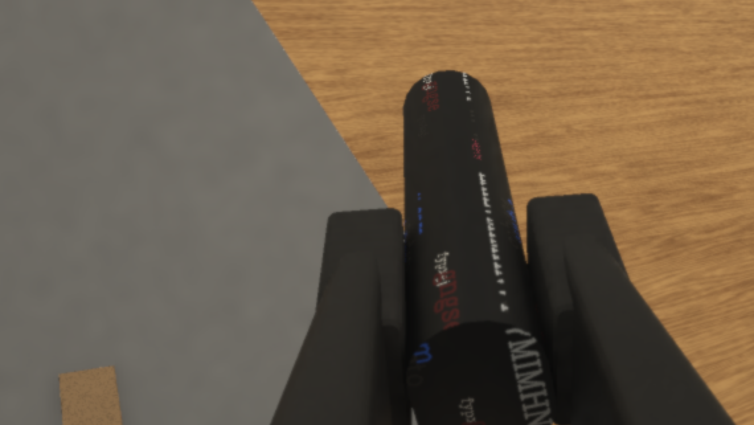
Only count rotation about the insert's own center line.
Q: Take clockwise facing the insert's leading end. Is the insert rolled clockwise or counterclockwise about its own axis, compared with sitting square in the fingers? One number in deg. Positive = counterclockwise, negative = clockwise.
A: -9
